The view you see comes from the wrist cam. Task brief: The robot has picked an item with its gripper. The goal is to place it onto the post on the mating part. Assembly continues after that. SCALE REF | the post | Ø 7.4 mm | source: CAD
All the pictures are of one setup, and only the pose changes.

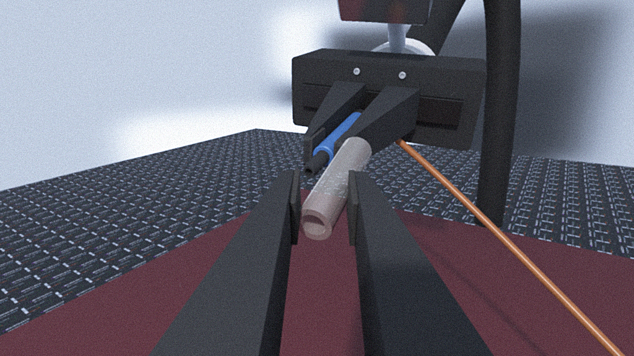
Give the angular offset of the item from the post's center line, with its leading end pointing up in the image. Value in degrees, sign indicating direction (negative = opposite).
8
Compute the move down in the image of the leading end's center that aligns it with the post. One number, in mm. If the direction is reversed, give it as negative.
17.8
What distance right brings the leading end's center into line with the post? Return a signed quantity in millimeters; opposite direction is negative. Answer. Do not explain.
-24.4
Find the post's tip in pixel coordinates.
(308, 172)
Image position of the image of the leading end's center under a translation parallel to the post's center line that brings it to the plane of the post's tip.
(362, 143)
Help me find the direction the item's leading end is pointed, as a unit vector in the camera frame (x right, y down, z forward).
[0.37, -0.54, 0.76]

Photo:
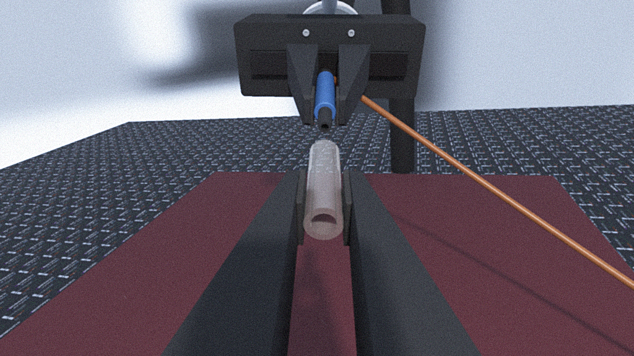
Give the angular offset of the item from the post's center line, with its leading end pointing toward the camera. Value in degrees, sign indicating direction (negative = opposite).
0
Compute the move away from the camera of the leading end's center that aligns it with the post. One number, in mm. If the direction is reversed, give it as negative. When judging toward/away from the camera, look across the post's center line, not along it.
0.0
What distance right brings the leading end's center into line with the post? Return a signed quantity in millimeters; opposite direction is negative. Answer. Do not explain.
0.0
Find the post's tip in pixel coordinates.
(324, 127)
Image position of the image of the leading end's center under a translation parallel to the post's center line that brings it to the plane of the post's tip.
(324, 127)
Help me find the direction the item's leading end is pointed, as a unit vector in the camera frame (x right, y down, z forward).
[0.02, -0.51, 0.86]

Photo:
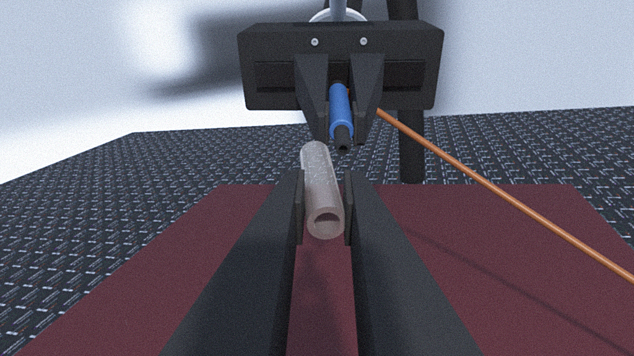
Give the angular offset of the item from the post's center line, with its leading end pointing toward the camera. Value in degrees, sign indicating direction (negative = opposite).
0
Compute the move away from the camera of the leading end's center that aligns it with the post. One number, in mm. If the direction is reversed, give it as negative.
-0.4
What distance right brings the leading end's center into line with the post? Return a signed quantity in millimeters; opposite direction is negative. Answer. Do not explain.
11.7
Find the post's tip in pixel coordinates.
(343, 149)
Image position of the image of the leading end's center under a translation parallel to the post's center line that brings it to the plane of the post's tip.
(314, 150)
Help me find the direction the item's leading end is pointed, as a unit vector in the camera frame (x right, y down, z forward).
[-0.08, -0.50, 0.86]

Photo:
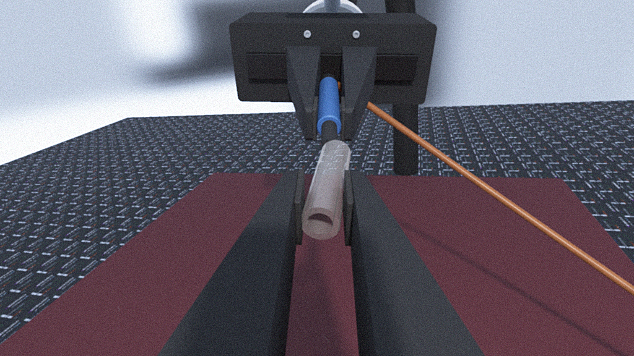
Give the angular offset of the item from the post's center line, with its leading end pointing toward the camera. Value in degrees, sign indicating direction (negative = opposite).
-1
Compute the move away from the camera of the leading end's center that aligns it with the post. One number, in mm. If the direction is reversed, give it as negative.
-0.7
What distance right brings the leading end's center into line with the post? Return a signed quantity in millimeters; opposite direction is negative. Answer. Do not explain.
-2.6
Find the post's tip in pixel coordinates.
(329, 145)
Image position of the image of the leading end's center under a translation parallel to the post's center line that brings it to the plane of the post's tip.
(335, 146)
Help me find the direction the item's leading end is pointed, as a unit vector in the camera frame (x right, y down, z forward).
[0.15, -0.51, 0.85]

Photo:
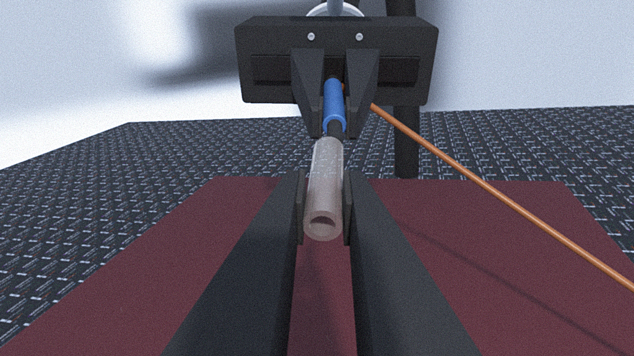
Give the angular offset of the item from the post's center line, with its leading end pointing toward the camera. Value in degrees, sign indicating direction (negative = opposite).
3
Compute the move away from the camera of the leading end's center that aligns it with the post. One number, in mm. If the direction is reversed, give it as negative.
1.5
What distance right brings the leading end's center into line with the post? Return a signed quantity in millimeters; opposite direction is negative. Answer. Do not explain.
2.9
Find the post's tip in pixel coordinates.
(335, 143)
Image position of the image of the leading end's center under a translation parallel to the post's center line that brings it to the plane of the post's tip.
(328, 140)
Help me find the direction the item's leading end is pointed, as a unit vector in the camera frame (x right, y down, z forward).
[0.07, -0.55, 0.83]

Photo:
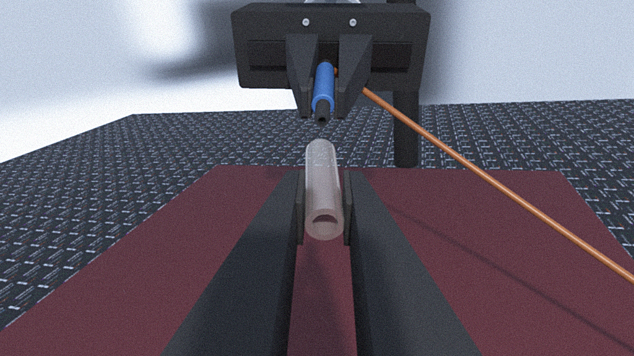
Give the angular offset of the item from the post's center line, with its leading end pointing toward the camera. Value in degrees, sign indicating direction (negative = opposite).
-1
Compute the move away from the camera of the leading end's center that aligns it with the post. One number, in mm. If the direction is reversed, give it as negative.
-4.9
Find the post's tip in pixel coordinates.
(322, 120)
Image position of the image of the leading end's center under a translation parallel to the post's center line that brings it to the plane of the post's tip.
(321, 131)
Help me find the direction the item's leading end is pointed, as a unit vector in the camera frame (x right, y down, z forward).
[-0.02, -0.52, 0.85]

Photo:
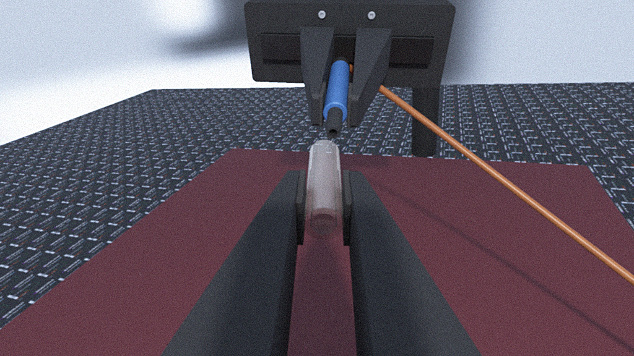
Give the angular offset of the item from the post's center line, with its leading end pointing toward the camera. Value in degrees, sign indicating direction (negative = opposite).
-5
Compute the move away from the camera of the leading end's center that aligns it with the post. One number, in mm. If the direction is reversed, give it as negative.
-3.1
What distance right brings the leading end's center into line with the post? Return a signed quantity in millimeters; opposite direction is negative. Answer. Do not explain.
2.5
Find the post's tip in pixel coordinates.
(333, 132)
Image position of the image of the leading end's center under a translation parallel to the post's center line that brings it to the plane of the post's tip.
(326, 138)
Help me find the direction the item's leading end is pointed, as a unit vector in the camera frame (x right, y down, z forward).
[0.02, -0.51, 0.86]

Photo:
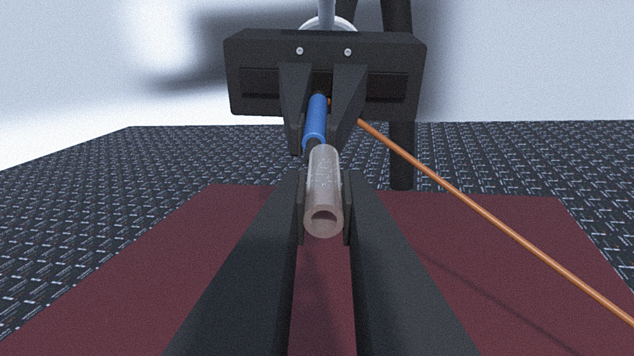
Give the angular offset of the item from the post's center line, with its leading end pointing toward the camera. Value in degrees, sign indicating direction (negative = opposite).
-3
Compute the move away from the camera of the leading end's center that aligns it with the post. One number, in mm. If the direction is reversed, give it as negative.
4.3
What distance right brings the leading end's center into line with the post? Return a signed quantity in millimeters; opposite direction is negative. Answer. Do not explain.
-4.8
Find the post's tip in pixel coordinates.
(311, 162)
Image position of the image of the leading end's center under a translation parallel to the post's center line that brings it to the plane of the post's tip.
(324, 154)
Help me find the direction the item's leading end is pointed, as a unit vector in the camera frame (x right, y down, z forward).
[0.02, -0.46, 0.89]
